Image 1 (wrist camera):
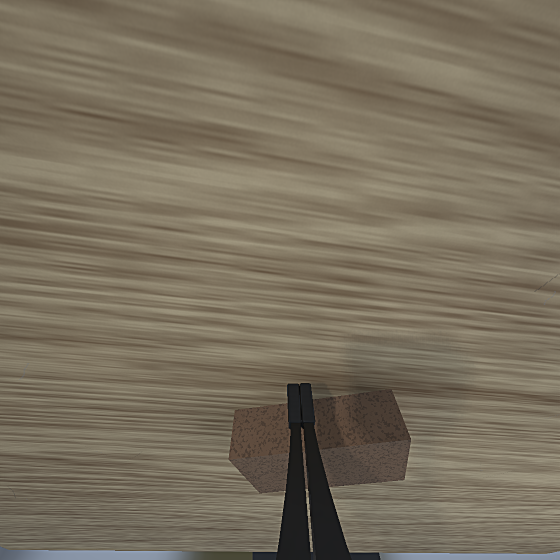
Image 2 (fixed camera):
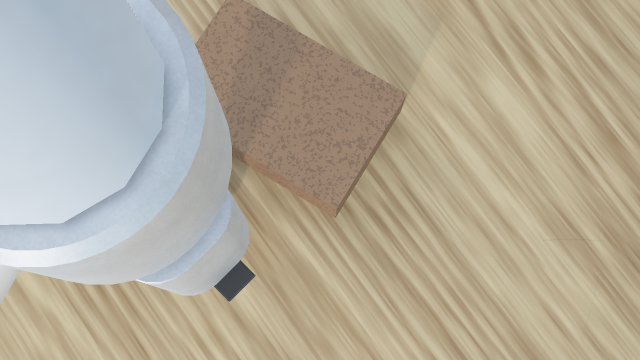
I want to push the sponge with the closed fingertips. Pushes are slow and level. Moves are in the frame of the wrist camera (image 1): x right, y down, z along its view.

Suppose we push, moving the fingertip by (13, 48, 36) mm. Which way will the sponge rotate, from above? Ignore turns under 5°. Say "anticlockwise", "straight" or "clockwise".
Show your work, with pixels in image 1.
The push goes from (298, 387) to (315, 440).
In image 1, it goes mostly down.
The center of mass is at (320, 445).
The push's line passes through the center of mass.
Pushing down, through the center of mass, slides it with almost no turn.
Answer: straight

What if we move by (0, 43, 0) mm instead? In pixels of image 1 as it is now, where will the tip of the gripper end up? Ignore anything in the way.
(298, 476)
